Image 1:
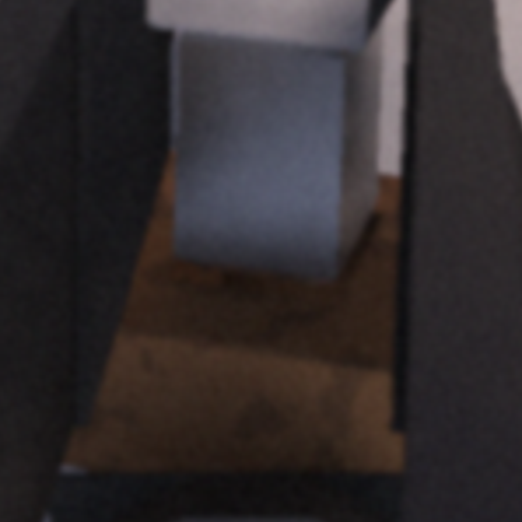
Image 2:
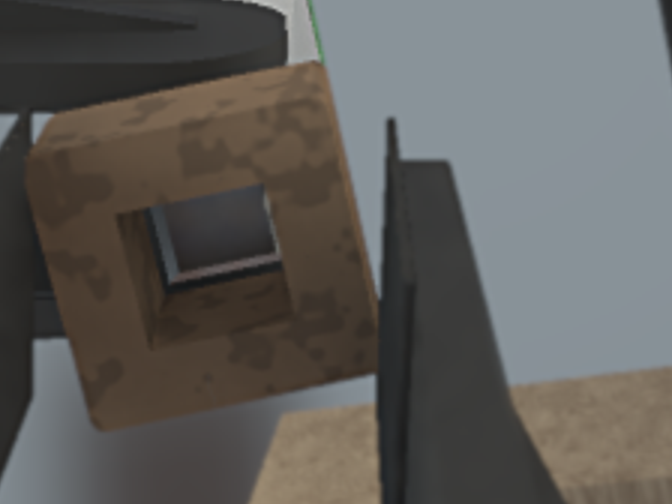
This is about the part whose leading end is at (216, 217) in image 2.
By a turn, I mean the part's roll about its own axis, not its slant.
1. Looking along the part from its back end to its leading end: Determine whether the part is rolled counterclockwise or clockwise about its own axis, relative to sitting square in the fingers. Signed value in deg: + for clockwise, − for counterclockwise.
-13.9
